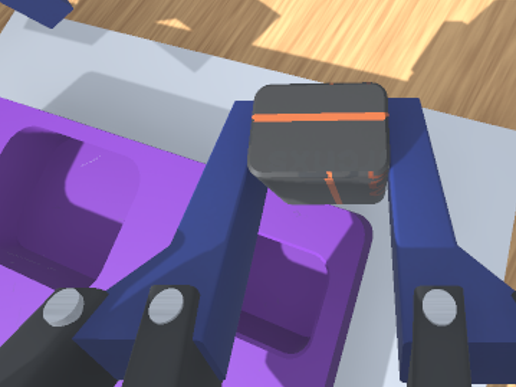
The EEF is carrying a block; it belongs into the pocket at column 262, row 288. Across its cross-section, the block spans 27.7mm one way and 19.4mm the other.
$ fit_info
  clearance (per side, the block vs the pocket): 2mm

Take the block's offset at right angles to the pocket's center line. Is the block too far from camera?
No
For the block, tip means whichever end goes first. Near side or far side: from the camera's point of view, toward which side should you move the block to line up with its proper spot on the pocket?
Far side
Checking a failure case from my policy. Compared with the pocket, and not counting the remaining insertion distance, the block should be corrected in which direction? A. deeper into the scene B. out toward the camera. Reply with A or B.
A
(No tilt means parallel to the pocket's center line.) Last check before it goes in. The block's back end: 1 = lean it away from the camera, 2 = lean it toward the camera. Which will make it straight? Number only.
1
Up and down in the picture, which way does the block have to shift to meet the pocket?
Down
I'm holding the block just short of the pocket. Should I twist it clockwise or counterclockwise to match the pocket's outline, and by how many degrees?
Clockwise, 18 degrees.
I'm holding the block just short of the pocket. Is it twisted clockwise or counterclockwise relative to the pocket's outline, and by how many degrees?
Counterclockwise, 18 degrees.
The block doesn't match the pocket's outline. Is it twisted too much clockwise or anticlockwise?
anticlockwise
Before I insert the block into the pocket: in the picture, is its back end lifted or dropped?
Lifted
